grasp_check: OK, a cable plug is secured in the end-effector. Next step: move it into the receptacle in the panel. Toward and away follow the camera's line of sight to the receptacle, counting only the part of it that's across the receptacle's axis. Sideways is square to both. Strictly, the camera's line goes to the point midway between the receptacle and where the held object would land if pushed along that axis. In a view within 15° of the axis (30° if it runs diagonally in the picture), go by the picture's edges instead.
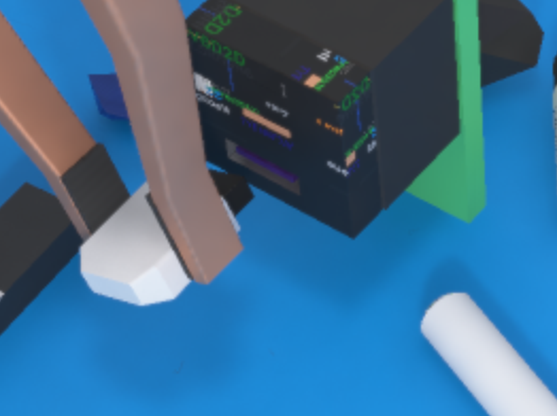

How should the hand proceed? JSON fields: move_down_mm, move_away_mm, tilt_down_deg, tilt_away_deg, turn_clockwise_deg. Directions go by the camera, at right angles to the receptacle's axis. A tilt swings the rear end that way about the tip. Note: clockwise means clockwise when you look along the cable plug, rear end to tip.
{"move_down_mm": 6.0, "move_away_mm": -0.5, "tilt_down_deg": -1, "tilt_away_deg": -2, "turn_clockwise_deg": 21}
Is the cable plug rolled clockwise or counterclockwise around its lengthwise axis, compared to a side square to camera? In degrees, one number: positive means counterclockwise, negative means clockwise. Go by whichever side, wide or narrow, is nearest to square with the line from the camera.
-36
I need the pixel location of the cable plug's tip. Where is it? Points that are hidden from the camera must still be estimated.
[218, 179]
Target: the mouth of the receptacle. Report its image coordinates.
[262, 167]
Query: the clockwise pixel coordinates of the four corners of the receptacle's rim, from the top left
[225, 138], [298, 176], [300, 195], [228, 157]
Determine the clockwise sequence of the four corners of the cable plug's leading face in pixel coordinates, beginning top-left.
[182, 161], [244, 175], [255, 196], [193, 182]
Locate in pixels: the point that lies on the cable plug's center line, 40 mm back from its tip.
[119, 279]
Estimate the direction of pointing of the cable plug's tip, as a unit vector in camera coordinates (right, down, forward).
[0.54, -0.63, 0.56]
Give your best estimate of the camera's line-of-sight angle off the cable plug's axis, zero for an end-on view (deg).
65°
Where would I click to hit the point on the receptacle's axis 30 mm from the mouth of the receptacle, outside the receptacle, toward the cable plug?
[190, 237]
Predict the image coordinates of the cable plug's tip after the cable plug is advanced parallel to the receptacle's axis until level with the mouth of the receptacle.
[246, 152]
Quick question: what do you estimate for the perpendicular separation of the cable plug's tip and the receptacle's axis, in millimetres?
6.0 mm
